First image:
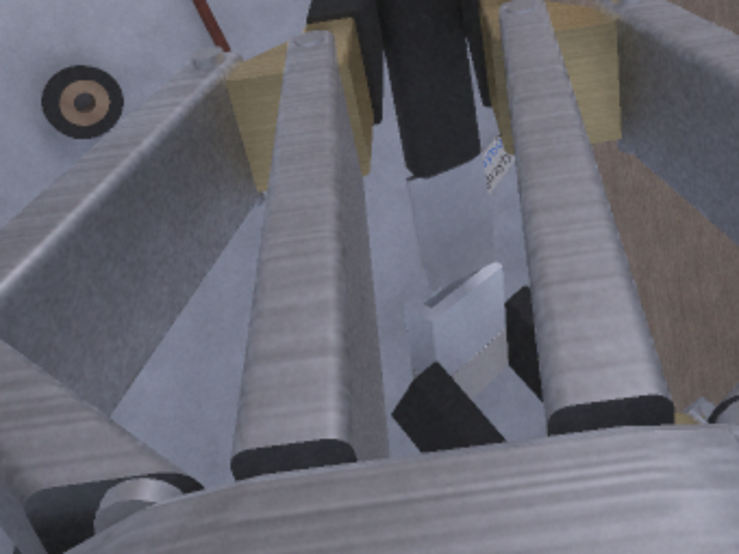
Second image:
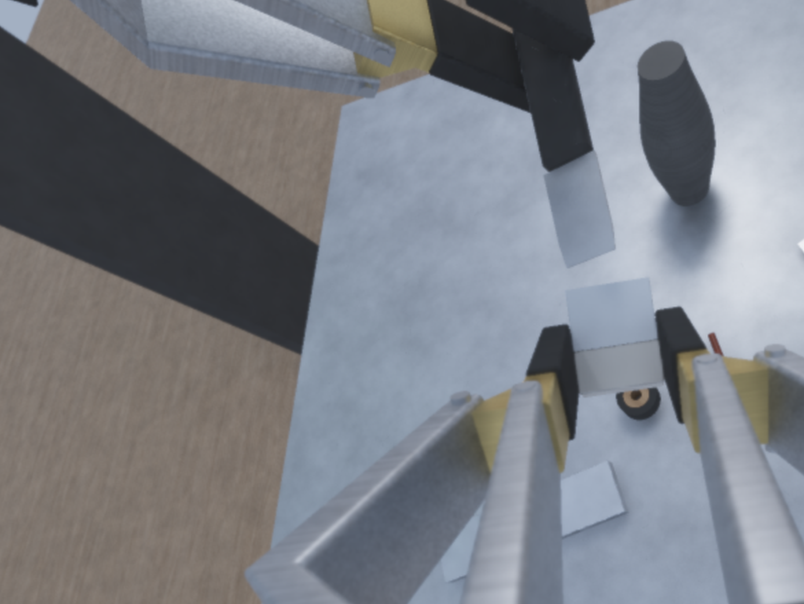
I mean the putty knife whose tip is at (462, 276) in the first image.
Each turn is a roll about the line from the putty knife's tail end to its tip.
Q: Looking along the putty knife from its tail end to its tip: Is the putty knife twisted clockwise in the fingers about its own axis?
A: No
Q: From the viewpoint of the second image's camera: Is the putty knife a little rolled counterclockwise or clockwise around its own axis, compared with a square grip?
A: Clockwise
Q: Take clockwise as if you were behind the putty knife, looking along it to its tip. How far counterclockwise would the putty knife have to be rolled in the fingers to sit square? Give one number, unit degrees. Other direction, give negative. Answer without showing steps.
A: -25
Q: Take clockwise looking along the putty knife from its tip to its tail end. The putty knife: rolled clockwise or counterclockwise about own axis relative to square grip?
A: Clockwise
